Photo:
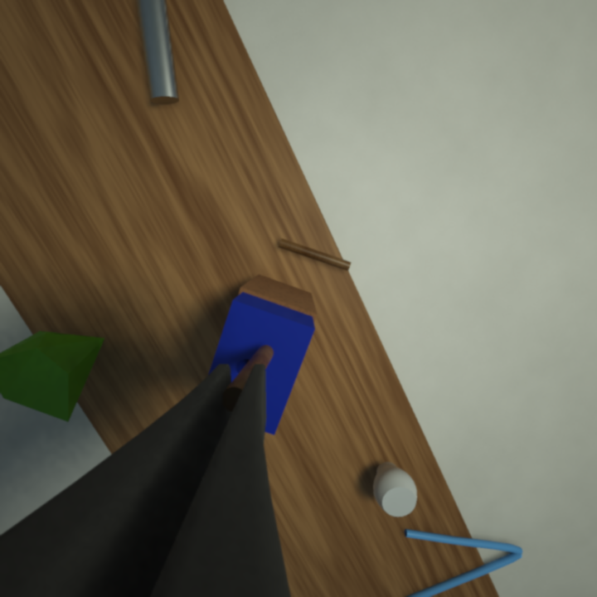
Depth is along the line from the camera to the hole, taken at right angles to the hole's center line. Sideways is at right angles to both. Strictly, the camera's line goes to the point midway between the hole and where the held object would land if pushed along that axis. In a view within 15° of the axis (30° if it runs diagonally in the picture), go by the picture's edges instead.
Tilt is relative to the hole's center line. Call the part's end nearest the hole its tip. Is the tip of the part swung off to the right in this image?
Yes.
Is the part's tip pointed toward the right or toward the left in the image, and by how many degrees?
Toward the right, 5°
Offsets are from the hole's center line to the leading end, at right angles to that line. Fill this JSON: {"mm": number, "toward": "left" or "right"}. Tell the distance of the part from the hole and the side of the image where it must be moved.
{"mm": 5.4, "toward": "left"}
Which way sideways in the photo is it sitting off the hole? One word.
right
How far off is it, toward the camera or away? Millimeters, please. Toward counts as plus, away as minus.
+11.2 mm
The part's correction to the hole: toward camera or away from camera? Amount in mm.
Away from camera, 11.2 mm.
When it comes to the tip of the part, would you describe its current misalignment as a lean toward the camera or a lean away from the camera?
Away
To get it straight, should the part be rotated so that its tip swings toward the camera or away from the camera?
Toward the camera
